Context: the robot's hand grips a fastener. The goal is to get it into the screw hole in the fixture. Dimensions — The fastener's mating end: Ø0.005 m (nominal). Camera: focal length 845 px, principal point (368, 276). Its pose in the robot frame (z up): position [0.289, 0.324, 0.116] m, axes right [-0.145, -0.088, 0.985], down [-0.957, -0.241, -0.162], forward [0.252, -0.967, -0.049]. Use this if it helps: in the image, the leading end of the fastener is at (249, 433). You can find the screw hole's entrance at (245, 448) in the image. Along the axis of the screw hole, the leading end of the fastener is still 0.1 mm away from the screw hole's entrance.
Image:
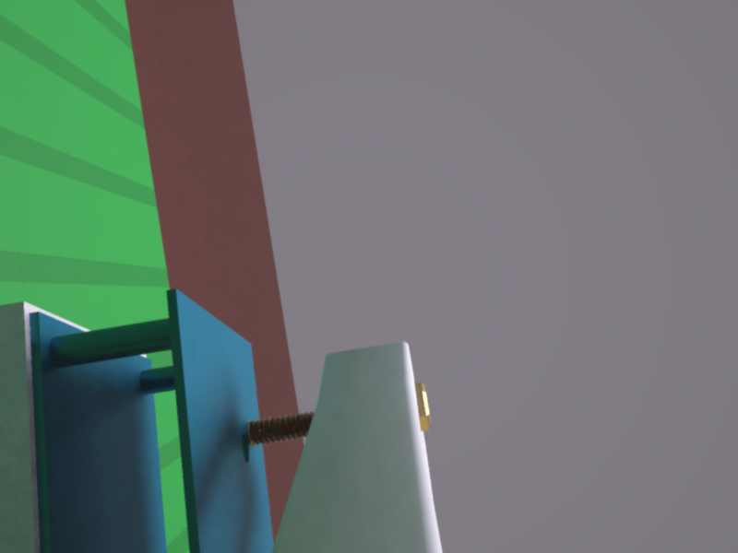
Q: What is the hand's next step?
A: Move the fastener 0.0025 m toward the bottom of the picture and 0.0042 m nearer to the camera. Then guide it straight in.

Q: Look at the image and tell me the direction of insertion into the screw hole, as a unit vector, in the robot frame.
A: [0.00, 0.00, -1.00]

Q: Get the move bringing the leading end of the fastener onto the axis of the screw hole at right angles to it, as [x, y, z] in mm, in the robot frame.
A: [-2.9, 4.0, 0.0]

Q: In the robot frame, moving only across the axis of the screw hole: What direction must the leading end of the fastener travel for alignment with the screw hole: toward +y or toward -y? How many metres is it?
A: +y, 0.0040 m

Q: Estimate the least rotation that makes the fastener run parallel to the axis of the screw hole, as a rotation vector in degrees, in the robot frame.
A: [0, 0, 0]
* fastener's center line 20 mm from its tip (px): (353, 417)
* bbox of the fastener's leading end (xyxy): [246, 420, 252, 446]
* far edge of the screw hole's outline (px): (248, 447)
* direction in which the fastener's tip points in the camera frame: [-0.99, 0.16, 0.05]
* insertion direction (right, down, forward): [-0.99, 0.16, 0.05]
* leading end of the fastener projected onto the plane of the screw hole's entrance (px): (248, 433)
